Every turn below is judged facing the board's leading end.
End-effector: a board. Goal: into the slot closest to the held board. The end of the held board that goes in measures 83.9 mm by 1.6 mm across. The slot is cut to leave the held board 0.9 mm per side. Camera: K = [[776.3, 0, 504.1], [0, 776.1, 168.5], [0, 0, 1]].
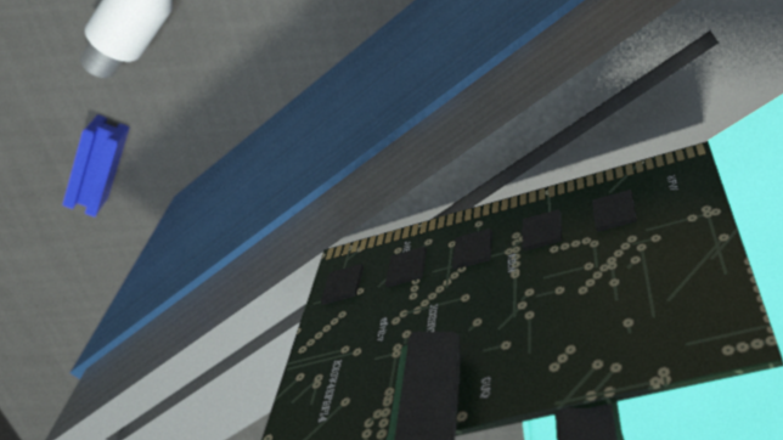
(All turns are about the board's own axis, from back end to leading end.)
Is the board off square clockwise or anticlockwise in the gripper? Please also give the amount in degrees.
21 degrees clockwise
